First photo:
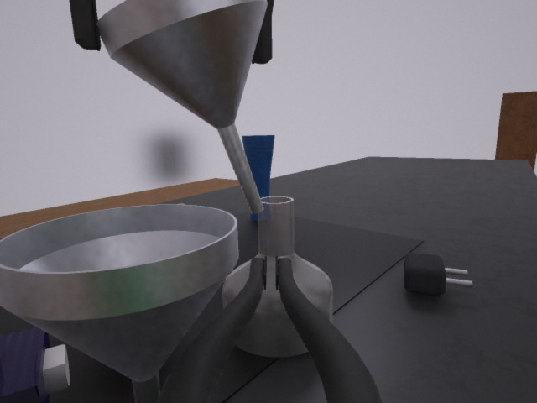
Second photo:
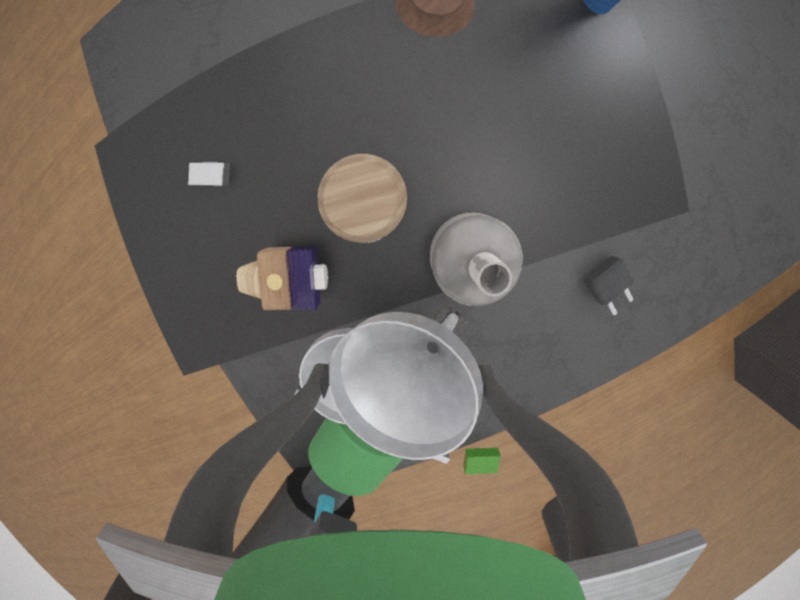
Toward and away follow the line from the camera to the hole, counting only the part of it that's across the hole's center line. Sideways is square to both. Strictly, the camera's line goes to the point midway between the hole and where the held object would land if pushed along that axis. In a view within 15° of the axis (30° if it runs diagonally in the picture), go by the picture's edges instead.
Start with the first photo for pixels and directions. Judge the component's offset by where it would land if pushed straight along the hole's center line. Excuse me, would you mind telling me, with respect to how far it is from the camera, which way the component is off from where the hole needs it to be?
Too near the camera

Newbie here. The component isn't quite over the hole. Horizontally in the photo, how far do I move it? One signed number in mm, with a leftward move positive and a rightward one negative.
-9 mm

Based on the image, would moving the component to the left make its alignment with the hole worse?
Yes

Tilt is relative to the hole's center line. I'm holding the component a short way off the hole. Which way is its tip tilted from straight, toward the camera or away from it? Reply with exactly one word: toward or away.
away

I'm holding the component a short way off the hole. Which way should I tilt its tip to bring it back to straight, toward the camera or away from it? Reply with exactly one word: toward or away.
toward

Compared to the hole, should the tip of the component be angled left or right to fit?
Left.

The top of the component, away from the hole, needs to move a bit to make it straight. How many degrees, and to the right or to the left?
16.9° to the right

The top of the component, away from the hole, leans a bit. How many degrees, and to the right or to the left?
16.9° to the left
